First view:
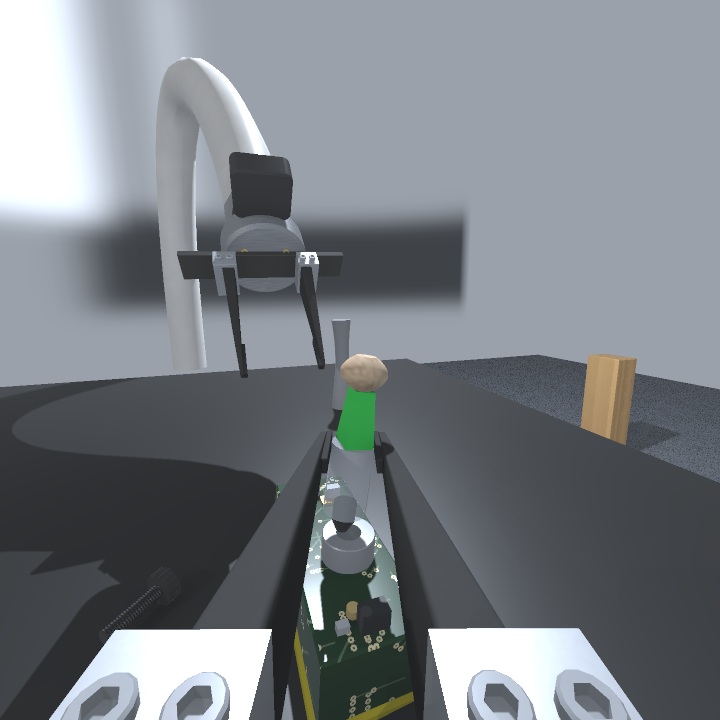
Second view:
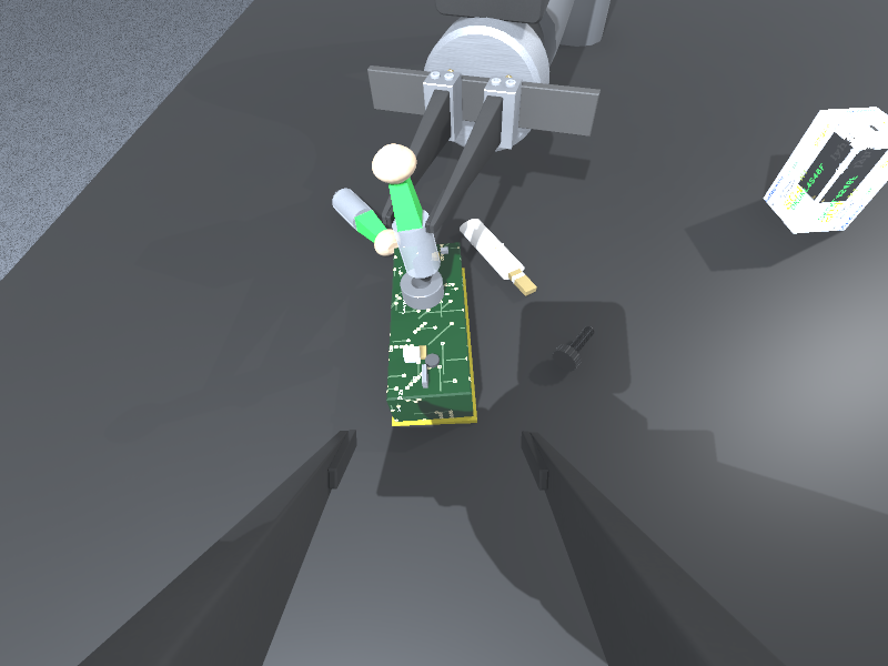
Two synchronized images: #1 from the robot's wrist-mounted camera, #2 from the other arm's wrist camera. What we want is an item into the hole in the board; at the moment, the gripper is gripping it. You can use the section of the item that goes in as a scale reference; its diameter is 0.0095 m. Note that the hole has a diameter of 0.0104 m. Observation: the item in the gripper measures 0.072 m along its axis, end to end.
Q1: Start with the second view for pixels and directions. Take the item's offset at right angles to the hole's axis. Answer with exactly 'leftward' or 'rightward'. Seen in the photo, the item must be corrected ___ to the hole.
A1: leftward

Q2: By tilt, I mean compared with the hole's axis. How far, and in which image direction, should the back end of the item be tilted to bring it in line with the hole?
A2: 5° to the right

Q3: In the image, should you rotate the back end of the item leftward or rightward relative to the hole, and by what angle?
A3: Rightward, 5°

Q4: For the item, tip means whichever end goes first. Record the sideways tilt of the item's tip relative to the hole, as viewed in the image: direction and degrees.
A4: Right, 5°

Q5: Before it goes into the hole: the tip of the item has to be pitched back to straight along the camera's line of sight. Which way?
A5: Away from the lens
